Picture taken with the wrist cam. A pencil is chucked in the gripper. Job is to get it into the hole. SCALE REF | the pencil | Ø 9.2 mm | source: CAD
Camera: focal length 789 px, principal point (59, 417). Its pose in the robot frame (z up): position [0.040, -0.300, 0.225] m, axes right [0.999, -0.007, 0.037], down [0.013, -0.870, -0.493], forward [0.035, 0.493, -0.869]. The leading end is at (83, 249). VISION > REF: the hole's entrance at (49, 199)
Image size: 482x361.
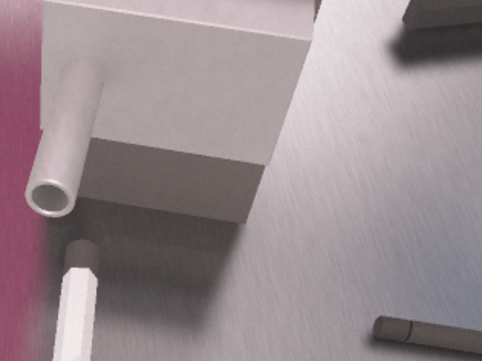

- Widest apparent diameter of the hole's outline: 37 px
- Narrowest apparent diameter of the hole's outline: 27 px
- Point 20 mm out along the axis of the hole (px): (34, 255)
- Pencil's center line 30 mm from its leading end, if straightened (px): (62, 337)
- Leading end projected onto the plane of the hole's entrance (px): (88, 226)
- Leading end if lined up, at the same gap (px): (43, 222)

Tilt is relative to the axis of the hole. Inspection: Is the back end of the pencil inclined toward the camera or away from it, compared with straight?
The back end is inclined 3° toward the camera.

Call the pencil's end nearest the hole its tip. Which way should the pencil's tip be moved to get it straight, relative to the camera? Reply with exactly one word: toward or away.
toward

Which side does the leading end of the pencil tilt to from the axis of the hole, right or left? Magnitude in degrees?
Left, 5°

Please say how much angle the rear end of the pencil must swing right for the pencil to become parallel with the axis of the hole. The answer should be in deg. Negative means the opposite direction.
-5

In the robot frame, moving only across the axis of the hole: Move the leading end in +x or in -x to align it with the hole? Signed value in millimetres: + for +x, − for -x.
-11.0

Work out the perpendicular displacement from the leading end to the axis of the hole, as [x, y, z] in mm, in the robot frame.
[-11.0, 2.2, 7.8]

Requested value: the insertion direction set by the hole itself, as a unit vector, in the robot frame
[0.19, 0.98, 0.00]

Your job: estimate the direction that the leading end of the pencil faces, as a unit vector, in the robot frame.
[0.10, 0.99, -0.03]

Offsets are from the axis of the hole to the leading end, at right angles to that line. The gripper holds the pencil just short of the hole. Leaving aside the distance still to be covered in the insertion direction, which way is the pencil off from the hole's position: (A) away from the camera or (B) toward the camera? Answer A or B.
A
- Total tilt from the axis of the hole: 6°
